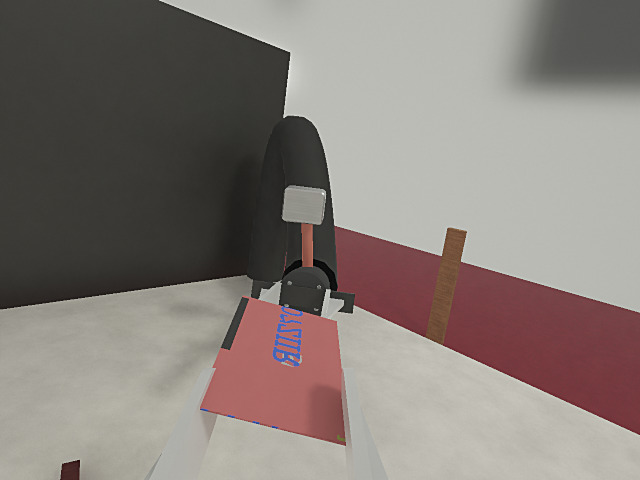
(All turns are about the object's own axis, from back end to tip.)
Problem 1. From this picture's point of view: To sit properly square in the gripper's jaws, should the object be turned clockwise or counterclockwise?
counterclockwise

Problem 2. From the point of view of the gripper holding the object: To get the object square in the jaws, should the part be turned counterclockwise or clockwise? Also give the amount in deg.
counterclockwise, 17°
